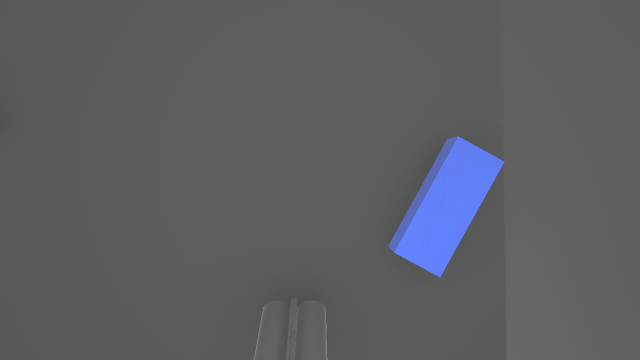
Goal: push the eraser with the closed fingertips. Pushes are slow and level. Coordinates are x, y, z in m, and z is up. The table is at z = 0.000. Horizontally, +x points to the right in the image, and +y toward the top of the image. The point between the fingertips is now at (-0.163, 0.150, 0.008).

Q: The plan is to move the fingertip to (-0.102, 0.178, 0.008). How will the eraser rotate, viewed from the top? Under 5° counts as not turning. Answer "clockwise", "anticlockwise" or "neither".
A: anticlockwise

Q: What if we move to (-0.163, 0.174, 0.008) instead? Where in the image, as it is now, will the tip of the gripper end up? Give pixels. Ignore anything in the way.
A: (294, 259)
